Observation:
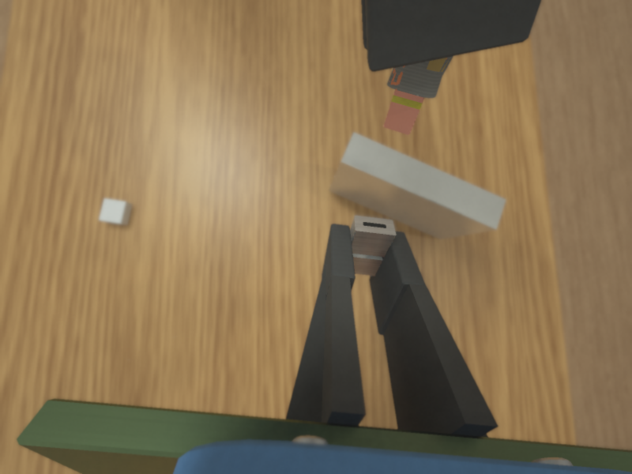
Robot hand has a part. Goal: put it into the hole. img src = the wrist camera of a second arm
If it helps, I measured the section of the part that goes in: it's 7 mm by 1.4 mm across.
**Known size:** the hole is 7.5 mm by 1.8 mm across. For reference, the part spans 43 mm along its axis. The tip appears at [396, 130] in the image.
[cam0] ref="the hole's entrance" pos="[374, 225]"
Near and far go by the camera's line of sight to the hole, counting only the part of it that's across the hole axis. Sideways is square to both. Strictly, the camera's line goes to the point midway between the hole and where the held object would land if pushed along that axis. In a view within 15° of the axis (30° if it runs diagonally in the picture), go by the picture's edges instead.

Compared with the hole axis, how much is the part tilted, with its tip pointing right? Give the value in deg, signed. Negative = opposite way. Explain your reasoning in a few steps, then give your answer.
Tip at [396, 130]
10 mm back along its center line: [411, 87]
If it were straight, that would be at [411, 87]
The difference has a component of 0.5 px right
At about 4.45 px/mm, that's 0.5 / 4.45 = 0.1 mm
Its tail end leans asin(0.1 / 10) = 1° that way, so its tip points left
=> -1

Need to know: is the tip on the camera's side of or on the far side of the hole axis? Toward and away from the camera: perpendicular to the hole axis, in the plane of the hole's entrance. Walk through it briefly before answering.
Tip at [396, 130], hole at [374, 225]
Gap along the axis ≈ 26.4 mm
Pushed straight in, it lands at [369, 207]
Its miss has a component of 14.8 px away from the camera
Scale that way ≈ 1.97 px/mm
Offset = 14.8 / 1.97 = 7.5 mm
=> Far side

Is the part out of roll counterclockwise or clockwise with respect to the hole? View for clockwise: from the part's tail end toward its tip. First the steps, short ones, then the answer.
Across its tip, its midline runs from [383, 126] to [409, 134]
Matched to the hole, that would run from [383, 128] to [409, 132]
So it's rolled about 22° clockwise
=> Clockwise

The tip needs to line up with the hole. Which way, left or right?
Right

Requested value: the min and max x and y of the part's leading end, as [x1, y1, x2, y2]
[382, 125, 410, 135]
